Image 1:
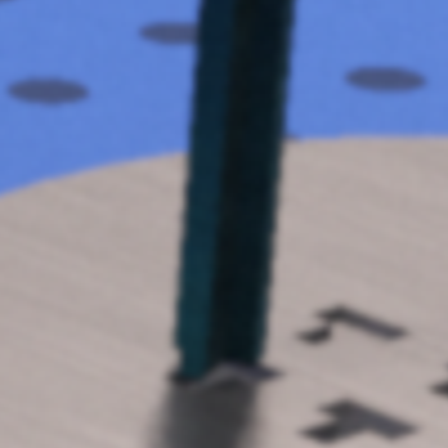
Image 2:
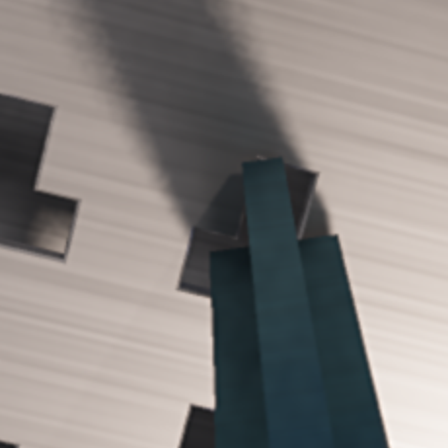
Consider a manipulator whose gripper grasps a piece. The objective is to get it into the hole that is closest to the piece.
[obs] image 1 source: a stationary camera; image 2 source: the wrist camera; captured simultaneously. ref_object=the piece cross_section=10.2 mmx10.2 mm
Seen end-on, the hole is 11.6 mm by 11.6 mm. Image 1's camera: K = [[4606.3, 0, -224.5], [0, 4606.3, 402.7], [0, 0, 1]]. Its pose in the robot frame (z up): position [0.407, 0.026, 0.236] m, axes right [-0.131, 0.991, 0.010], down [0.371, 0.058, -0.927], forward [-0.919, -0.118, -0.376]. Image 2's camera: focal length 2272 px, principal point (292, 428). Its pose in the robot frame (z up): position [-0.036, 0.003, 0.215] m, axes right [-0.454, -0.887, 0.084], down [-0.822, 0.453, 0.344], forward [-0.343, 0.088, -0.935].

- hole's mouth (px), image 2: (268, 236)
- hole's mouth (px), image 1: (214, 371)
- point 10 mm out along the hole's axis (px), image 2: (278, 272)
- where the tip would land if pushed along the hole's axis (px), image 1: (207, 375)
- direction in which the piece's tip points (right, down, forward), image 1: [-0.04, 0.91, 0.41]
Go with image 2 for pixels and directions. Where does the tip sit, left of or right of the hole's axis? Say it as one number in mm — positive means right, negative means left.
0.5
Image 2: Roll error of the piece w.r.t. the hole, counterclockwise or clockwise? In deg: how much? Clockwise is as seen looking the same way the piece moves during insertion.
counterclockwise, 23°
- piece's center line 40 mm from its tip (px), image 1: (234, 33)
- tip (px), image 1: (207, 365)
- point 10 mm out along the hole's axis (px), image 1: (218, 289)
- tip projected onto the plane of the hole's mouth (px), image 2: (269, 217)
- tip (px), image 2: (270, 221)
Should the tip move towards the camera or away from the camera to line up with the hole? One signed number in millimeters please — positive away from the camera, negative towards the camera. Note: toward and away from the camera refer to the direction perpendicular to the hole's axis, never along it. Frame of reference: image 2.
1.5
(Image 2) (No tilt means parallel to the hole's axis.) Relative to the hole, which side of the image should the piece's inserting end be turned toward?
Left
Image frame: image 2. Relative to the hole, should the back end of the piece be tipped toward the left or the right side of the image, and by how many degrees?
Toward the right side, 2 degrees
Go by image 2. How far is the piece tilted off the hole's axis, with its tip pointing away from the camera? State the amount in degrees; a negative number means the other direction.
1
